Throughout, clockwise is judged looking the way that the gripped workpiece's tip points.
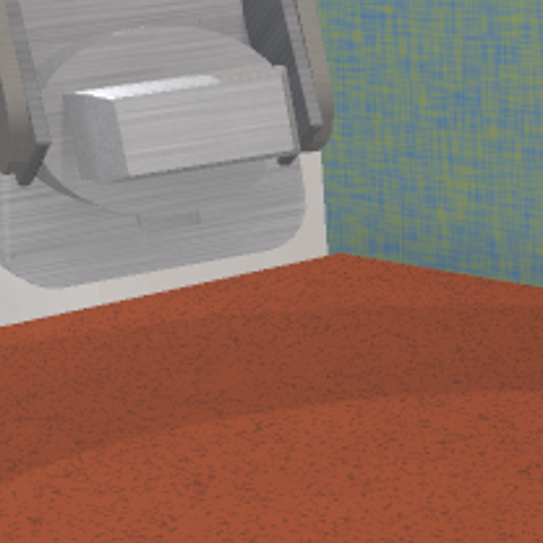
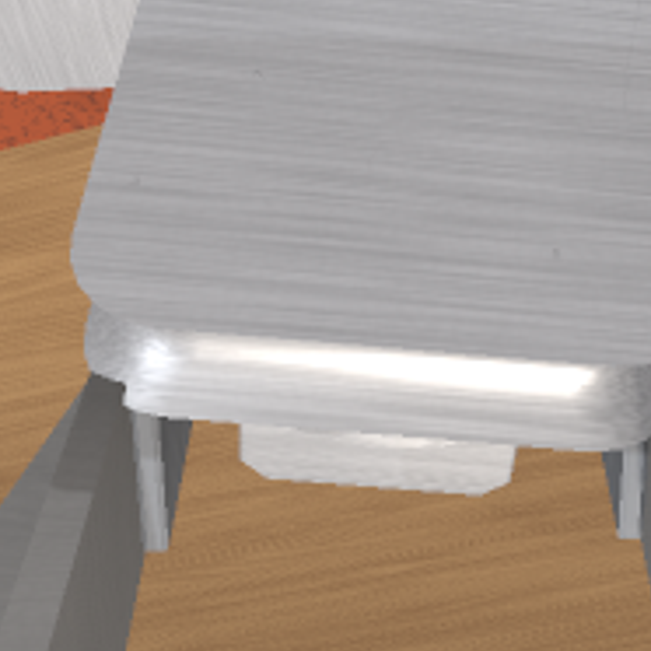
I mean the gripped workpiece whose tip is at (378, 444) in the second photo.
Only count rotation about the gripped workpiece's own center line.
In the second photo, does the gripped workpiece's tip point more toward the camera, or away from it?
away

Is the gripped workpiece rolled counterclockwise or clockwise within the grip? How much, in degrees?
4.7° clockwise

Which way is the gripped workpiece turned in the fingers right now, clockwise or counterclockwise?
clockwise
